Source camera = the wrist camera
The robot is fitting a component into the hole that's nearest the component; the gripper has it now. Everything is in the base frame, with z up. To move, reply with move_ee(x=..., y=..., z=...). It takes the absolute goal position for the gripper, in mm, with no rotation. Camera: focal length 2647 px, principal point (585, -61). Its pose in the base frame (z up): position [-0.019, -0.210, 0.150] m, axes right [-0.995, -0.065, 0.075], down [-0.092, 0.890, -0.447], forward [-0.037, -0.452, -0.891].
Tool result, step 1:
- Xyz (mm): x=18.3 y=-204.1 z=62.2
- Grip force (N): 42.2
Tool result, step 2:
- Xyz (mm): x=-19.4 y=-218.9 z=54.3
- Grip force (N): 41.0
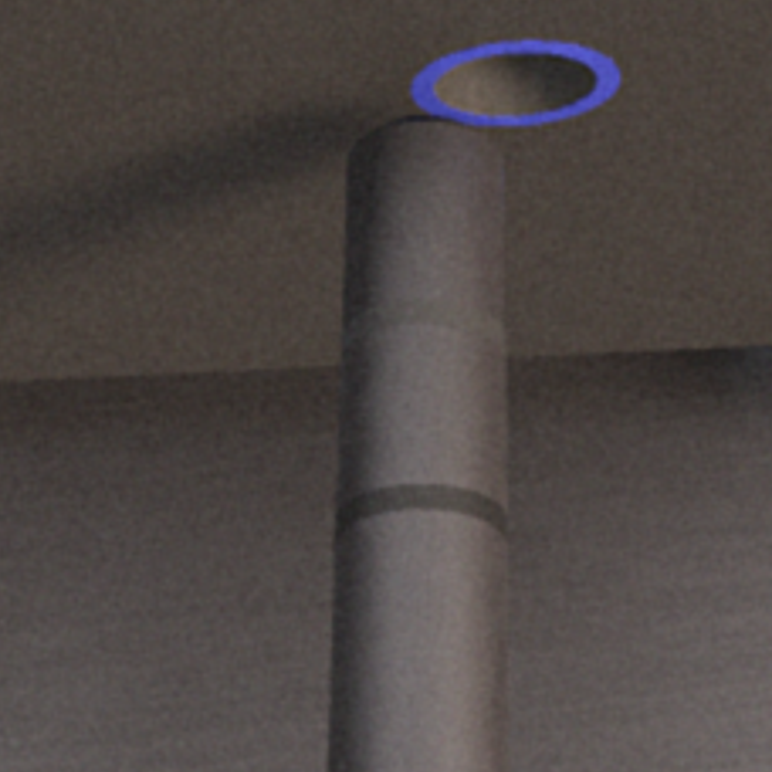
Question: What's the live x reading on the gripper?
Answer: -19.4 mm
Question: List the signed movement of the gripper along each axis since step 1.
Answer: x=-37.7 y=-14.8 z=-7.9
